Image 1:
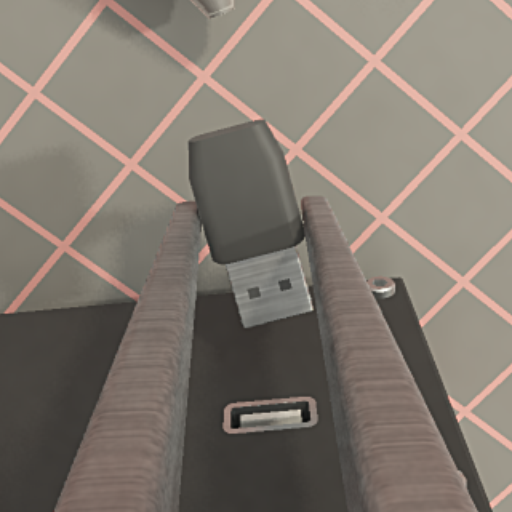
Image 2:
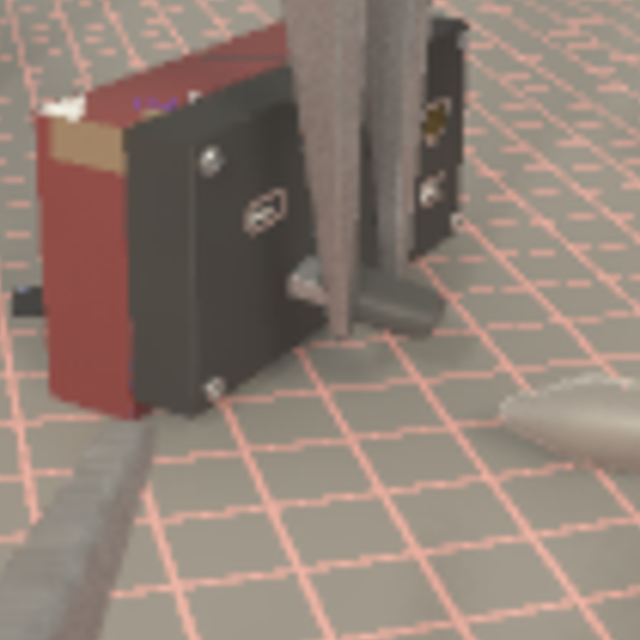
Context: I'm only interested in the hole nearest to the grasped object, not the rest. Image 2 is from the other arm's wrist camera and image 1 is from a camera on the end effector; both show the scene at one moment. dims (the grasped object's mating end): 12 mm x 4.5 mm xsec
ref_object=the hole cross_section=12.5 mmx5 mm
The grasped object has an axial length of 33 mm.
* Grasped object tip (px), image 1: (278, 315)
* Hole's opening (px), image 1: (270, 414)
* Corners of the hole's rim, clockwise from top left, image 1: (231, 407), (308, 400), (311, 422), (230, 429)
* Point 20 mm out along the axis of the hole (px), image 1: (257, 302)
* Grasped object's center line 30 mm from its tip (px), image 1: (231, 145)
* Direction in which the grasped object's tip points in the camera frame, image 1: [0.26, 0.96, 0.15]
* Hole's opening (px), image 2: (265, 211)
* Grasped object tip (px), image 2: (298, 274)
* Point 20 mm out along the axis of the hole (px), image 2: (343, 228)
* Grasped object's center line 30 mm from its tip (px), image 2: (425, 314)
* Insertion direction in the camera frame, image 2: [-0.91, -0.20, 0.35]
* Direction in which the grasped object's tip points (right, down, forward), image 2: [-0.95, -0.28, 0.15]
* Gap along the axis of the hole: 10 mm
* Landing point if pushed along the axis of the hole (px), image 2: (259, 265)
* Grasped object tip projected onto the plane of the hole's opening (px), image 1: (283, 366)

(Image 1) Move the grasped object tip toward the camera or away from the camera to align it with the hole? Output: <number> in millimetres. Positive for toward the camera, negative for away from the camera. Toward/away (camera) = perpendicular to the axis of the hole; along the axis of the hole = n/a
12

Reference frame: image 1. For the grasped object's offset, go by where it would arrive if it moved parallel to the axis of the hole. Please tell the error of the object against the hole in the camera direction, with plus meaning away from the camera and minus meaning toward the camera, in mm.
+12 mm

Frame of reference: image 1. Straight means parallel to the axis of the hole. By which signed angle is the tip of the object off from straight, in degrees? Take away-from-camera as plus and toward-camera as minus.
-9.1°

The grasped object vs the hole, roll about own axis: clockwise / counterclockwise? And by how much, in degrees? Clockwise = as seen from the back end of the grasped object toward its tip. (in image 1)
Counterclockwise, 0.8°

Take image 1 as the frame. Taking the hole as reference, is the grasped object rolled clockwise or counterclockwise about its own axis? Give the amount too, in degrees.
Counterclockwise, 0.8°

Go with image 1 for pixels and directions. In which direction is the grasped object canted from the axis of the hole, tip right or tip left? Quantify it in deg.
Right, 9.1°

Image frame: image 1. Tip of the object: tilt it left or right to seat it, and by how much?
Left by 9.1°
